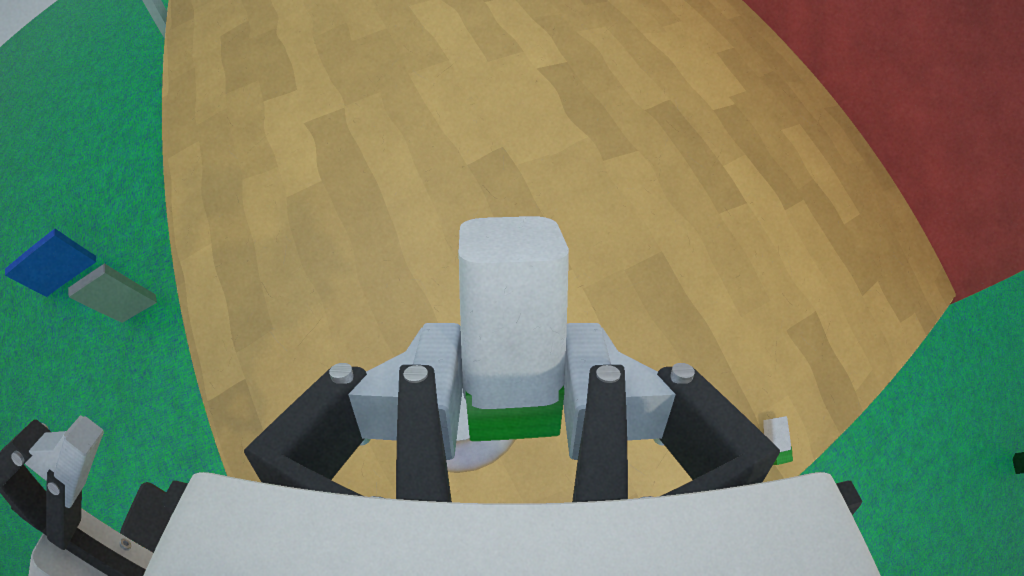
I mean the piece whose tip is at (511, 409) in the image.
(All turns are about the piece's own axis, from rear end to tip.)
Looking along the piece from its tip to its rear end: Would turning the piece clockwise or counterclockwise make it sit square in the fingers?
Counterclockwise

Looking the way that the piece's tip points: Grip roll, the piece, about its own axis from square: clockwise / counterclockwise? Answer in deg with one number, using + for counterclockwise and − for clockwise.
+5

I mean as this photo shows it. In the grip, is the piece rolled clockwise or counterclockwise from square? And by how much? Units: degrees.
5 degrees counterclockwise
